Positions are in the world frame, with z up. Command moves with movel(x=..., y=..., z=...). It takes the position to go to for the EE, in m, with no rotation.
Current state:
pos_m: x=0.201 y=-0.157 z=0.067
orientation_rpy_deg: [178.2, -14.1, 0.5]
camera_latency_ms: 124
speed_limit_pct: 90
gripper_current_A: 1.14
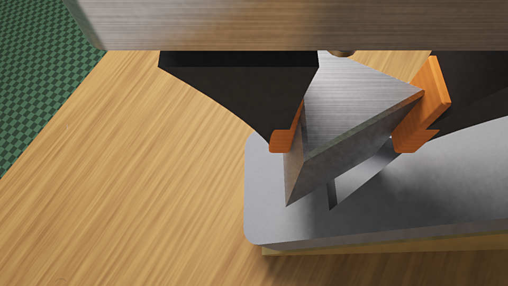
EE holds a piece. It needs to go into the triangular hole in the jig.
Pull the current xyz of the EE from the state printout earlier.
x=0.201 y=-0.157 z=0.067
